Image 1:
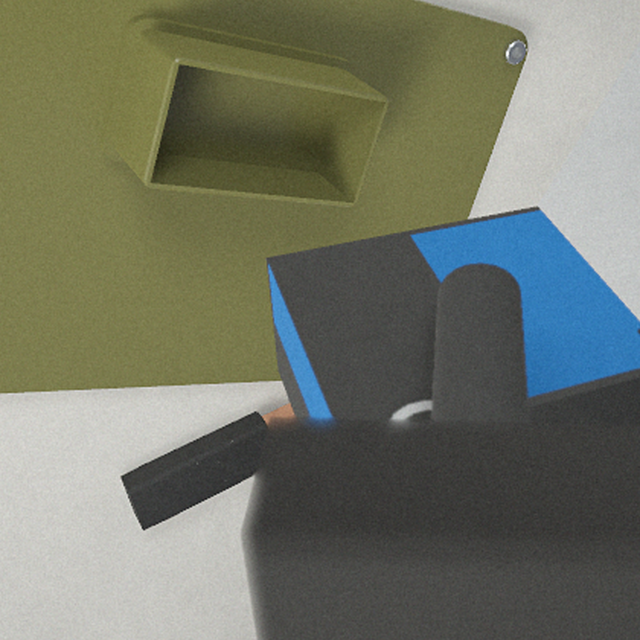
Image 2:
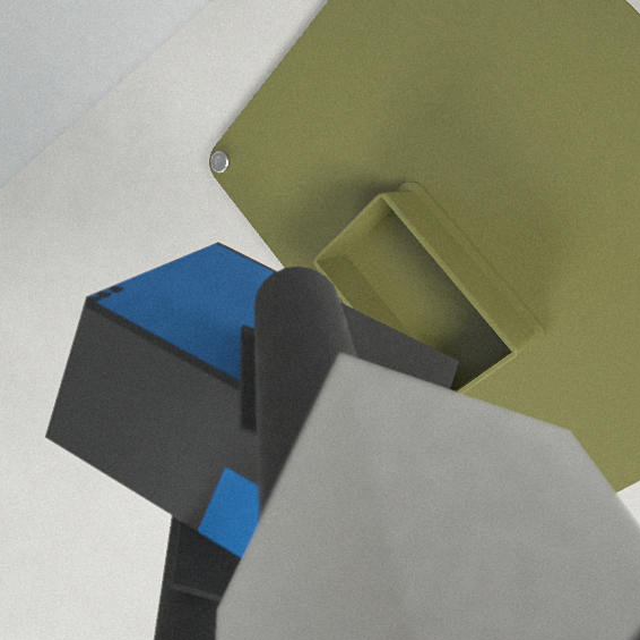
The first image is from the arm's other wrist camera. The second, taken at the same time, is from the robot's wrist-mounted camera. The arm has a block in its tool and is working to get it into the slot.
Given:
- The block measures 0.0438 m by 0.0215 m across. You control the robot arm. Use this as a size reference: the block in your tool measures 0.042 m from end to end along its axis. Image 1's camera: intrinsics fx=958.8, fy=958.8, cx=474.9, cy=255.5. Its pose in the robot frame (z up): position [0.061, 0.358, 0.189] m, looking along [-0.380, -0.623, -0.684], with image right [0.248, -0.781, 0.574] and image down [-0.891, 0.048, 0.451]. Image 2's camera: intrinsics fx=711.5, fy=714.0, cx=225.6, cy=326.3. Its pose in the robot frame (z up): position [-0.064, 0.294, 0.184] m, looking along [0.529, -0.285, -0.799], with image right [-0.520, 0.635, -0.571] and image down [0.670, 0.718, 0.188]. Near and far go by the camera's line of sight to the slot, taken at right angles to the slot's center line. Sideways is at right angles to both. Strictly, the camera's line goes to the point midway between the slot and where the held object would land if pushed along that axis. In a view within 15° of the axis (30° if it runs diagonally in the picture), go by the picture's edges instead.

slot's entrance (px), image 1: (274, 140)
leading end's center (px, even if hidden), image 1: (407, 284)
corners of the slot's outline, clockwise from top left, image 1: (179, 64), (385, 102), (353, 203), (150, 183)
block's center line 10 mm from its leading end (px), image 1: (429, 320)
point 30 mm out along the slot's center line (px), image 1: (347, 202)
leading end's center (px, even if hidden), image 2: (309, 352)
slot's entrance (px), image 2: (407, 303)
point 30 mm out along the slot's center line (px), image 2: (352, 327)
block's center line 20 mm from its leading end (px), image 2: (270, 393)
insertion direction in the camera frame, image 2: [0.57, -0.19, 0.80]
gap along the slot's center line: 55 mm
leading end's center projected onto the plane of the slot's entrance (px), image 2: (422, 300)
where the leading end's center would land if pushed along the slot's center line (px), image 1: (262, 154)
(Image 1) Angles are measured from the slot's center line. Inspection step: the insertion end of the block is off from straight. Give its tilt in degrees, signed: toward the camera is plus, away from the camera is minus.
-6°
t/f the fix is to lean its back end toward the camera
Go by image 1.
false
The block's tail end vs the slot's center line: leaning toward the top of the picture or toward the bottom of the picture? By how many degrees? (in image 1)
11° down
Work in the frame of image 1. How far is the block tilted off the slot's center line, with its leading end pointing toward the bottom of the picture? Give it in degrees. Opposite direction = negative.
-11
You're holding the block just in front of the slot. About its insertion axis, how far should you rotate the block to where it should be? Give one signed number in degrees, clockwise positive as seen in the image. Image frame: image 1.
+22°
